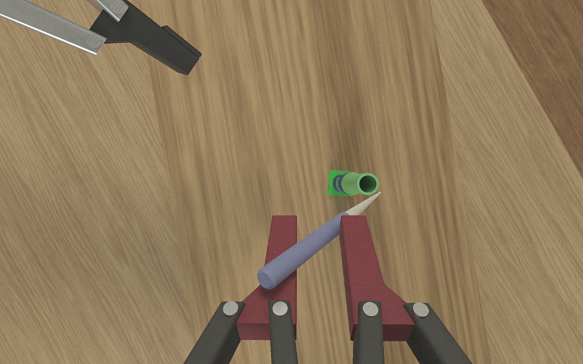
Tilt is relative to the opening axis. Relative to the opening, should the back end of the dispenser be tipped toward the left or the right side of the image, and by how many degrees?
Toward the right side, 31 degrees
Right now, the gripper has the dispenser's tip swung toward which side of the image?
Right
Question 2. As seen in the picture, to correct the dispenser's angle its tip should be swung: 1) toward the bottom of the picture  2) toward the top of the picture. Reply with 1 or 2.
1
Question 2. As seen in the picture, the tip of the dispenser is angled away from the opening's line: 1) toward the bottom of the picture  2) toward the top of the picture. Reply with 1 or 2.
2
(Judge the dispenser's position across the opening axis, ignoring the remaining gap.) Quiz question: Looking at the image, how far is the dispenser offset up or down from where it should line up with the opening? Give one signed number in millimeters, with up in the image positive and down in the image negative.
-4.6 mm
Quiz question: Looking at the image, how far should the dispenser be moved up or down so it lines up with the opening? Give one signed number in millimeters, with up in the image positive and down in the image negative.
+4.6 mm
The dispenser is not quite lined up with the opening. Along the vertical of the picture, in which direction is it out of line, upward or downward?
Downward
